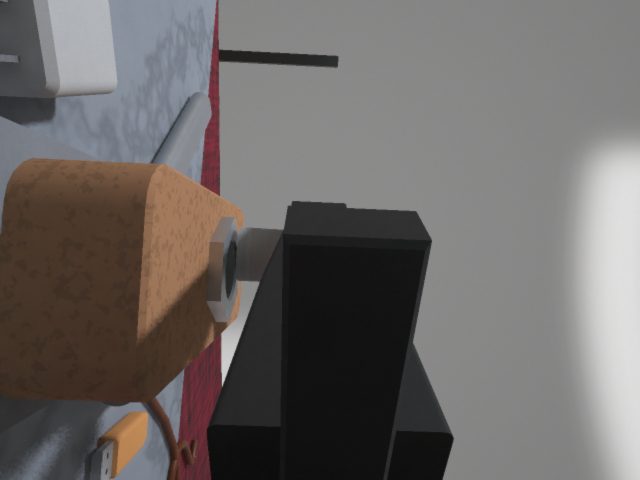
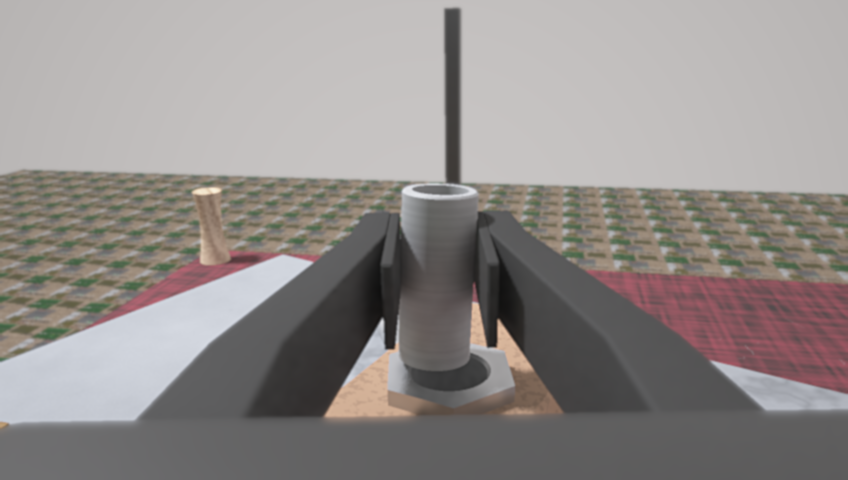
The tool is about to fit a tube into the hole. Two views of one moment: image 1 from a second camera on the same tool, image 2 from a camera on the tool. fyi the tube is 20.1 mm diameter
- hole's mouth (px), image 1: (231, 269)
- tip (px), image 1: (239, 253)
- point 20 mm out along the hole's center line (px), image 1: (286, 271)
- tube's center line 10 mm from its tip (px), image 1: (266, 255)
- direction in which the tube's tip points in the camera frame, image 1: [-0.99, -0.07, -0.09]
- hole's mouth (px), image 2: (449, 369)
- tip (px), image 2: (433, 354)
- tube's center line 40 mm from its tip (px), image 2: (439, 215)
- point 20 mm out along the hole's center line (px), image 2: (448, 302)
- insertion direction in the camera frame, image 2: [0.02, 0.95, 0.31]
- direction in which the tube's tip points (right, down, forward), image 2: [-0.03, 0.97, 0.26]
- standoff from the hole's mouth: 2.0 mm
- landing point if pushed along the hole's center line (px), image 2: (434, 361)
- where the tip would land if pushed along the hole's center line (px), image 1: (233, 253)

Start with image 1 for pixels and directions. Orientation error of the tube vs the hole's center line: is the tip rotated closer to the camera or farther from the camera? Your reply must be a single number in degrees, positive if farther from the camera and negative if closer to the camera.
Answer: -4

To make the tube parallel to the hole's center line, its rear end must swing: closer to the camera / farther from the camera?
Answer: closer

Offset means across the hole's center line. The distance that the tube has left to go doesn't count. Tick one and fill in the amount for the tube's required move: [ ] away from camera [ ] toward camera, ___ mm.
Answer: Toward camera, 1.9 mm

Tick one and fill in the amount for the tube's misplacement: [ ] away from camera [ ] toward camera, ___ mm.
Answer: Away from camera, 1.9 mm

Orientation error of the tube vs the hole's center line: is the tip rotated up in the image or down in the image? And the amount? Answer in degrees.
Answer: up, 1°

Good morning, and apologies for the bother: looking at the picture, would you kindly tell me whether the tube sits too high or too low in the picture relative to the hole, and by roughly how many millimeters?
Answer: Too high, by 5.9 mm

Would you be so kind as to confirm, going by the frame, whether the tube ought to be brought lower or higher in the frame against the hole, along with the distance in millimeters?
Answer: Lower, 5.9 mm
